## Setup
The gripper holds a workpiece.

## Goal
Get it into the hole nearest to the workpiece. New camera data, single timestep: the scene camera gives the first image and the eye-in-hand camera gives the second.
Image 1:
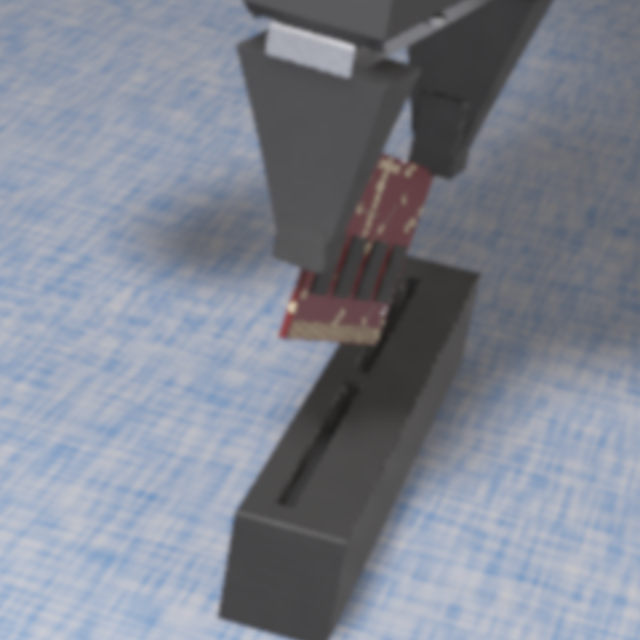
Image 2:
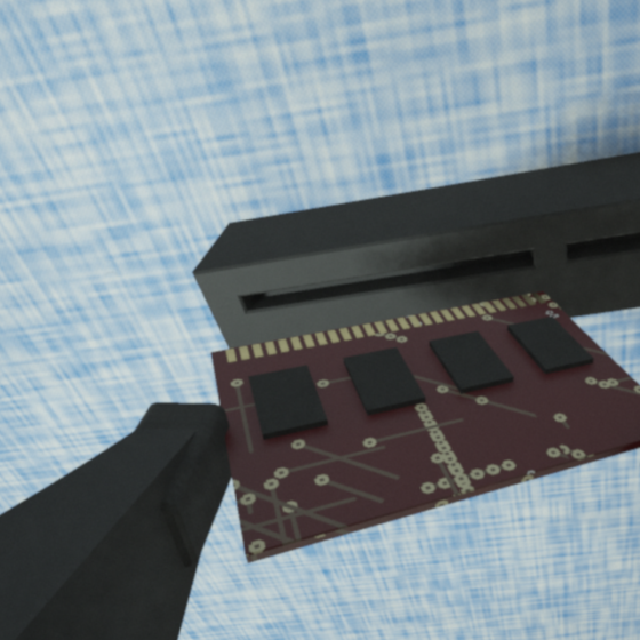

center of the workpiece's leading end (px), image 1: x=329, y=341
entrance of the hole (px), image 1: x=321, y=440
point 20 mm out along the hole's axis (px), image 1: x=336, y=359
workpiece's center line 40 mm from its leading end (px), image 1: x=391, y=161
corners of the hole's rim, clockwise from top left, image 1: x=347, y=381, x=361, y=385, x=292, y=506, x=276, y=502
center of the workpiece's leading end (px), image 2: x=391, y=322
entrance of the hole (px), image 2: x=385, y=282
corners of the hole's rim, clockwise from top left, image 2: x=240, y=297, x=532, y=250, x=534, y=266, x=246, y=311
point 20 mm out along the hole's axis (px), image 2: x=375, y=333
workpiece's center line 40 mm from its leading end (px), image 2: x=489, y=482
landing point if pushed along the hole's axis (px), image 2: x=399, y=266
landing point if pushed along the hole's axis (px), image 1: x=313, y=429

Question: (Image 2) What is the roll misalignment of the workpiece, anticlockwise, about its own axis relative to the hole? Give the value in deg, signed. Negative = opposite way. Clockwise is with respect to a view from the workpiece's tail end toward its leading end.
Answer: -11

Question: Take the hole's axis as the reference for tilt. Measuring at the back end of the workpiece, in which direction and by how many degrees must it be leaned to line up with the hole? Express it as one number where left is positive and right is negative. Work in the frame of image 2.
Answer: +22°

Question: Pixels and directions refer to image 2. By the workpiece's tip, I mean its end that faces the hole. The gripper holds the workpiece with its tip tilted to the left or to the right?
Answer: The tip is tilted to the left.

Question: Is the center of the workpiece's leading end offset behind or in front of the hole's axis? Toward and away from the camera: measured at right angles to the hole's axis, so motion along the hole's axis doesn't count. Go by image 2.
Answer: in front

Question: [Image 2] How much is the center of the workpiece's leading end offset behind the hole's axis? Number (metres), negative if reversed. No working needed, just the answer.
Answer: -0.0041
